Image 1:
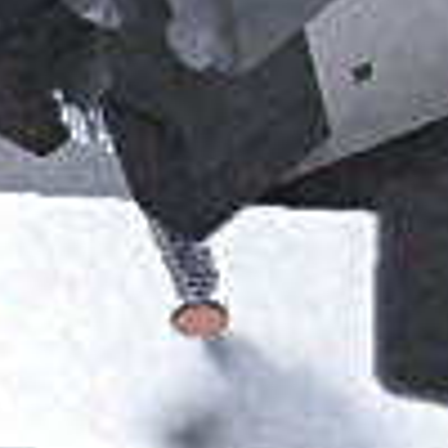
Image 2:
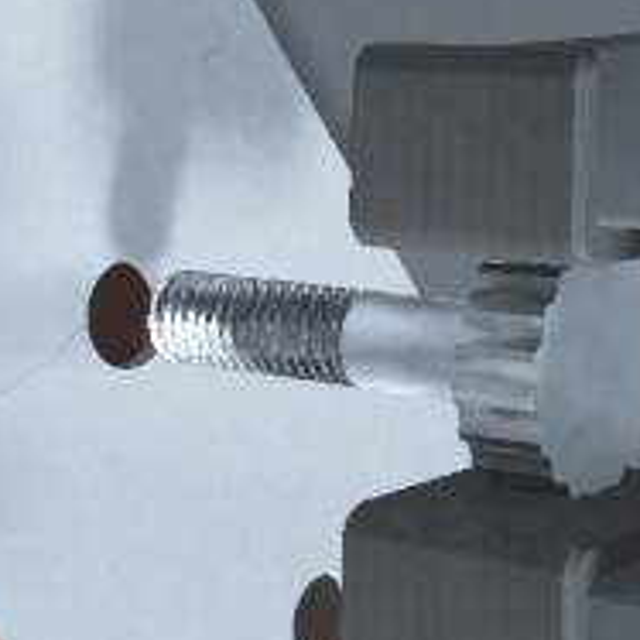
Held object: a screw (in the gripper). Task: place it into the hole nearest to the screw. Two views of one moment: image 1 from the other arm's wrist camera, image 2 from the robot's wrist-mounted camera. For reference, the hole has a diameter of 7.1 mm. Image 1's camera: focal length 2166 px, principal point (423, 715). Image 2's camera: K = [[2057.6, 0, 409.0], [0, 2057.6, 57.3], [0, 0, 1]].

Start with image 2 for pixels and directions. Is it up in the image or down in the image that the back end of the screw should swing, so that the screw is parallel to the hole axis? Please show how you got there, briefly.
Tip at (177, 315)
30 mm back along its center line: (592, 367)
If it were straight, that would be at (553, 330)
The difference has a component of 35.9 px down in the image
At about 18.49 px/mm, that's 35.9 / 18.49 = 1.9 mm
Its back end leans asin(1.9 / 30) = 4° that way, so its tip points up in the image
Answer: Up

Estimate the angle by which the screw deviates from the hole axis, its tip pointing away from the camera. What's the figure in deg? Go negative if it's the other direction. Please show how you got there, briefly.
If it were straight, the screw would be seen about 42° from end-on
It's seen about 50° from end-on
Its back end leans 50 - 42 = 8° farther from the camera, so its tip points closer to the camera
Answer: -8
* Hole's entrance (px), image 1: (199, 318)
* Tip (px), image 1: (196, 286)
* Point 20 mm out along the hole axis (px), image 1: (180, 176)
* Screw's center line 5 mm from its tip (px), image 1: (184, 253)
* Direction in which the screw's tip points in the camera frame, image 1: [0.17, 0.57, 0.80]
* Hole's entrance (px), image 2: (128, 314)
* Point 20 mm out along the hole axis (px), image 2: (354, 323)
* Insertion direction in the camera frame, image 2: [-0.75, 0.06, 0.66]
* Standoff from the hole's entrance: 4.8 mm
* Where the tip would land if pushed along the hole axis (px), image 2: (128, 313)
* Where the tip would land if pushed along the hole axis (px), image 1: (200, 318)
